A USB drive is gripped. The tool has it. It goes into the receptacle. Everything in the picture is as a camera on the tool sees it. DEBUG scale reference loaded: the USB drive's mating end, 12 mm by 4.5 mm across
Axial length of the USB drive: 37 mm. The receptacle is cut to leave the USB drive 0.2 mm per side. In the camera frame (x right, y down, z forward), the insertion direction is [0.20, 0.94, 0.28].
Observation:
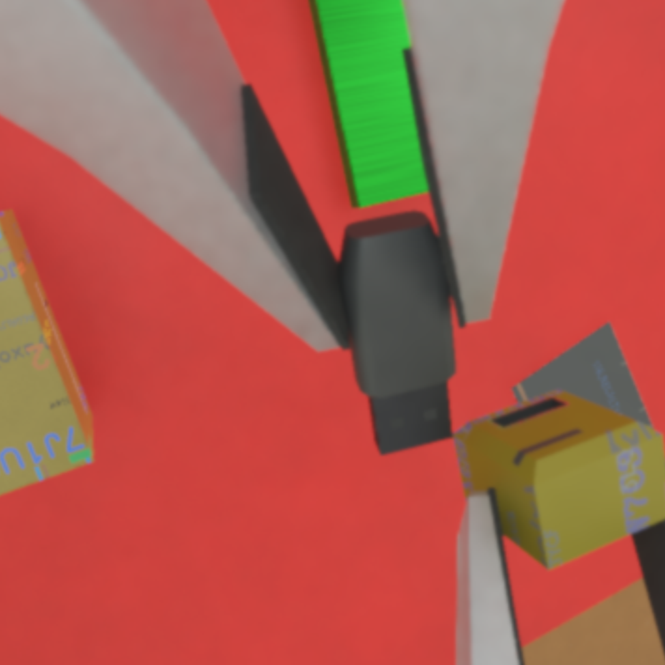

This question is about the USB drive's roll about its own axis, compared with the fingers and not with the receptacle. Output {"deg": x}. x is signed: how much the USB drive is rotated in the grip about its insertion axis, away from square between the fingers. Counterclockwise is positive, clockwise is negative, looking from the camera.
{"deg": 14.4}
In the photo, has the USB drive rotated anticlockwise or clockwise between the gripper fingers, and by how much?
It has rotated 14.4° anticlockwise between the fingers.
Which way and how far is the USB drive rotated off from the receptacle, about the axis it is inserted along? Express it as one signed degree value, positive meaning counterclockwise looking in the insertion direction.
-9.8°
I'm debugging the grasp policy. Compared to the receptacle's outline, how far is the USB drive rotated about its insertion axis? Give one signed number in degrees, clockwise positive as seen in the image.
9.8°
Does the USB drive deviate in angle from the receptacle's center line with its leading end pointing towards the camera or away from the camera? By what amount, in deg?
away, 14.2 deg
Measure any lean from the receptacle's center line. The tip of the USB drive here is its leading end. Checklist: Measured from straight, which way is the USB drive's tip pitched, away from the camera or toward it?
The tip is pitched 14.2° away from the camera.
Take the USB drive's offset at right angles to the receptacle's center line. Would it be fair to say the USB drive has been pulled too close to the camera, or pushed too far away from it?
pulled
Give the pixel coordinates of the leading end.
x=413, y=440
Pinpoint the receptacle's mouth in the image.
x=528, y=412
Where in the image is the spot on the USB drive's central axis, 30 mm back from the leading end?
x=392, y=268
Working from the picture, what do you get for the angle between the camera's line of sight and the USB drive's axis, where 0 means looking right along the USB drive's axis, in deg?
53.2 deg
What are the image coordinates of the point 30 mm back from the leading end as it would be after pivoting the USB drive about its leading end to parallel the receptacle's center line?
x=374, y=256
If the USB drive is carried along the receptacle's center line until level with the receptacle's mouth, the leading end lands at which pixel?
x=414, y=446
